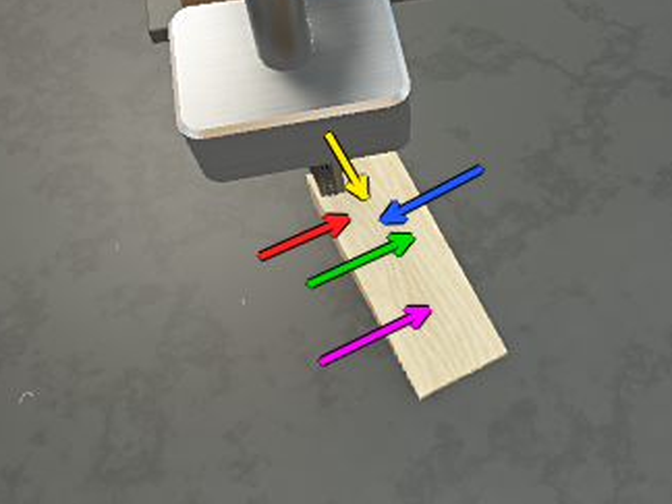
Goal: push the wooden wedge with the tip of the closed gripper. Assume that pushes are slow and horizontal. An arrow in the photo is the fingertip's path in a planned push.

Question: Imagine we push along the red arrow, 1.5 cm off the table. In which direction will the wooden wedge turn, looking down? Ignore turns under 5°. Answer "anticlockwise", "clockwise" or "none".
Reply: clockwise

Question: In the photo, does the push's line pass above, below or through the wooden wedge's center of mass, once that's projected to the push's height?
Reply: Above it
